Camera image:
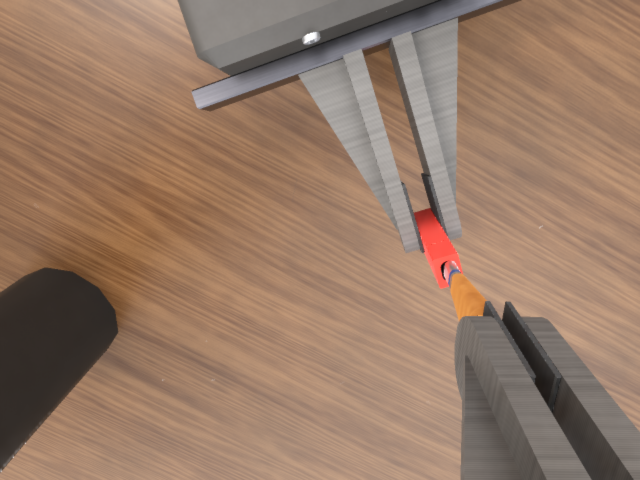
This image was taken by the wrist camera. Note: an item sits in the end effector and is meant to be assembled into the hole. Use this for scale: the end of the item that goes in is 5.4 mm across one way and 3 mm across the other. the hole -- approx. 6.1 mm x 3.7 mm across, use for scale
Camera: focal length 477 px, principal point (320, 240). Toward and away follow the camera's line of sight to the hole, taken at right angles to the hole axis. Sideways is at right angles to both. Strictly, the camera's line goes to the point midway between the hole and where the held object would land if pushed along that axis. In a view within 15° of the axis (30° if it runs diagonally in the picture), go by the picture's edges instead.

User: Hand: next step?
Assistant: Roll the item 19.0° counterclockwise, as seen from its tail end. Shift the item 0.15 cm farther from the camera. Then slide it straight in.

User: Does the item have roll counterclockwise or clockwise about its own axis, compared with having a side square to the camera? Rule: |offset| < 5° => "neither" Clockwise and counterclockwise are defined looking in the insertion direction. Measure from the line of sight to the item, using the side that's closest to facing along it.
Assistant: Clockwise
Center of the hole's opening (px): (448, 271)
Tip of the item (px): (449, 269)
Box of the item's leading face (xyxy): [443, 260, 455, 278]
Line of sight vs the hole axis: 30.4°
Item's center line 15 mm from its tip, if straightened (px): (464, 297)
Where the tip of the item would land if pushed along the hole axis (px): (447, 266)
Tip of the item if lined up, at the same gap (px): (450, 274)
